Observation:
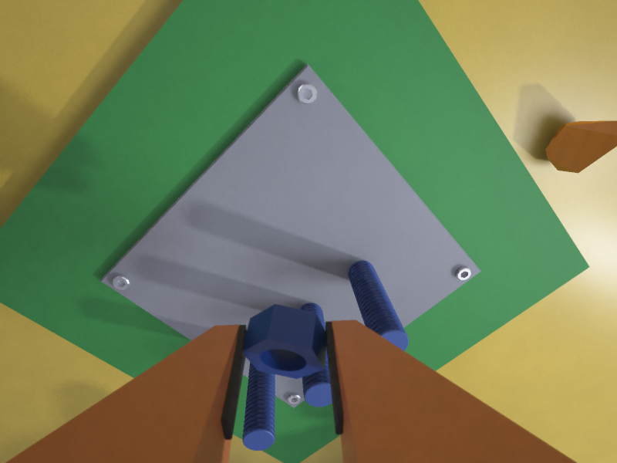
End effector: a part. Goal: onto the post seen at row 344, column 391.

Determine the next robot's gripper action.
Swing the part's back end 15° to the right and 17° toward the viewer, pivoting on its leading end. Shift the part 23.5 mm to the right and 18.1 mm away from the viewer. Then guide it straight on.
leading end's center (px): [289, 325]
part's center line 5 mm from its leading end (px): [285, 345]
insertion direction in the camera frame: [-0.08, -0.42, 0.90]
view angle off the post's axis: 46°
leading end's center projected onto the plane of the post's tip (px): [288, 313]
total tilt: 23°
